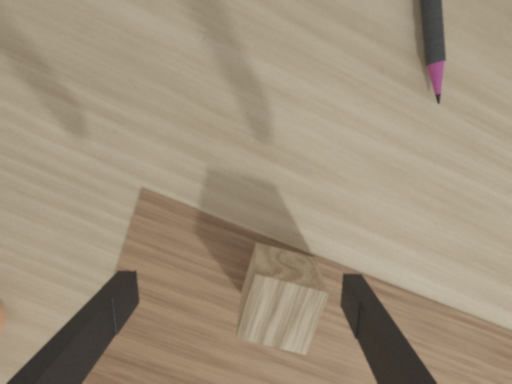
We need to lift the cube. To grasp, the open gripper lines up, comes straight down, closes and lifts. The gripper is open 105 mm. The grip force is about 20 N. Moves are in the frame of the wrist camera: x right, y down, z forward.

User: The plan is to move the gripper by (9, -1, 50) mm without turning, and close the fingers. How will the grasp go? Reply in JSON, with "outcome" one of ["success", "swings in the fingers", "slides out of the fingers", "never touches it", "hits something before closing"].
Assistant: {"outcome": "success"}
